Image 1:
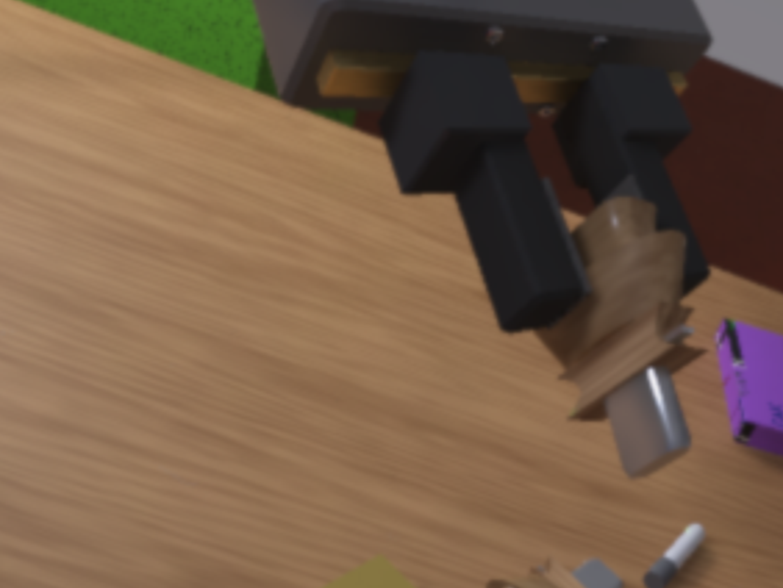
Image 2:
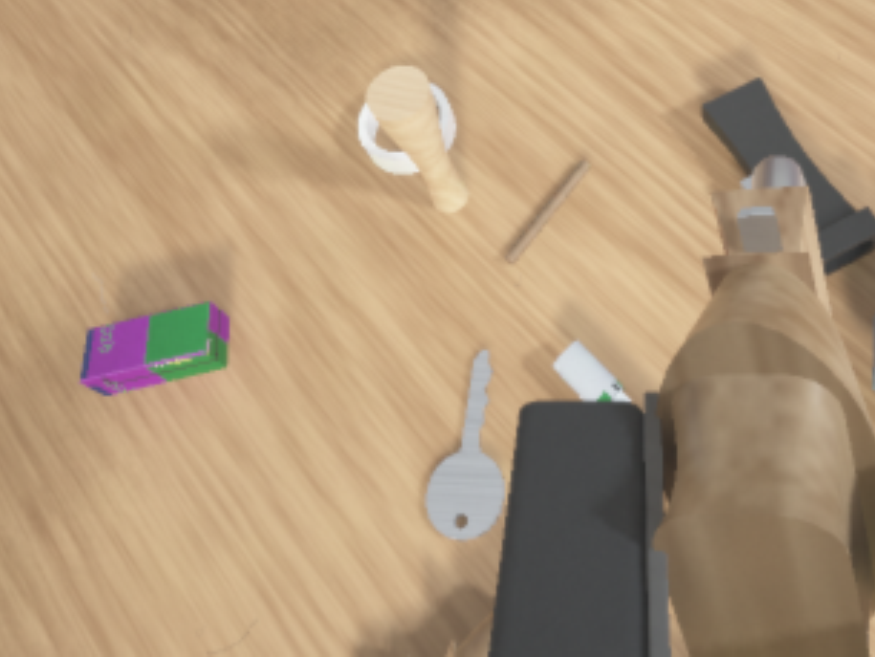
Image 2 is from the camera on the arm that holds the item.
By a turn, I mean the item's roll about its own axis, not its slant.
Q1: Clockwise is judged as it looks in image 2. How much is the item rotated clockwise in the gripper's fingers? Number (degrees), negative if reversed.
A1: -13
